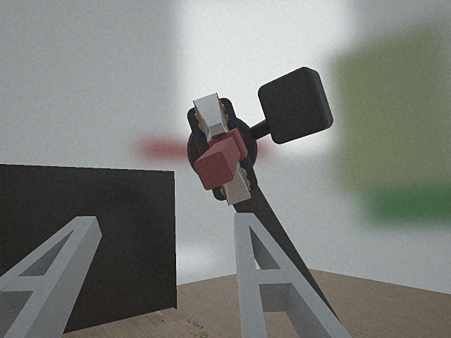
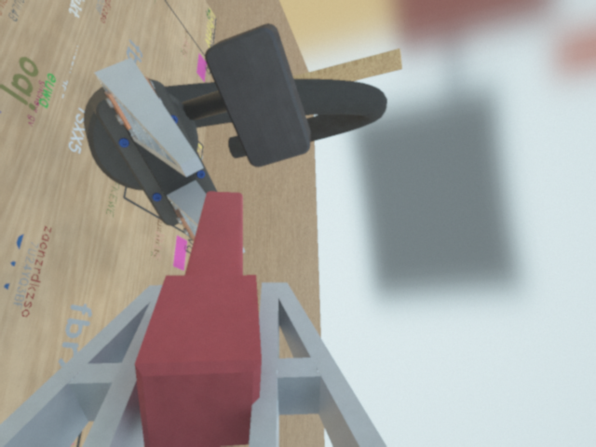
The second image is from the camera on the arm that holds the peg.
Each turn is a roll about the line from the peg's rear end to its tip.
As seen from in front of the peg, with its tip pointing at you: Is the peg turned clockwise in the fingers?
no
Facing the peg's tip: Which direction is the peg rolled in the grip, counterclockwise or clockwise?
counterclockwise
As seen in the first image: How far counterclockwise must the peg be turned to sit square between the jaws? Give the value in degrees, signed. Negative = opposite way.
-5
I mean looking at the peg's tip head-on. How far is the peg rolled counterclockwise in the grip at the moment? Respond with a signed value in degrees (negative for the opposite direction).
5
